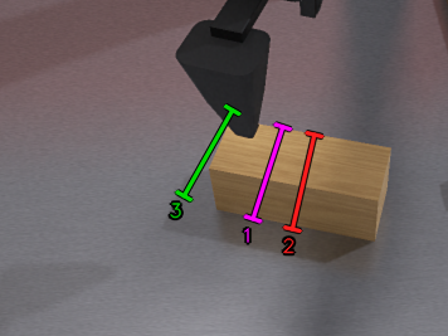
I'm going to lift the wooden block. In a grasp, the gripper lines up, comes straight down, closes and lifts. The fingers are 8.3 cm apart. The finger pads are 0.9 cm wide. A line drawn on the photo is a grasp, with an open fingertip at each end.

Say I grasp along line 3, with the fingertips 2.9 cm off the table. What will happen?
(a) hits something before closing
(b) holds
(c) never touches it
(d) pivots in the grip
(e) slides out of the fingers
c
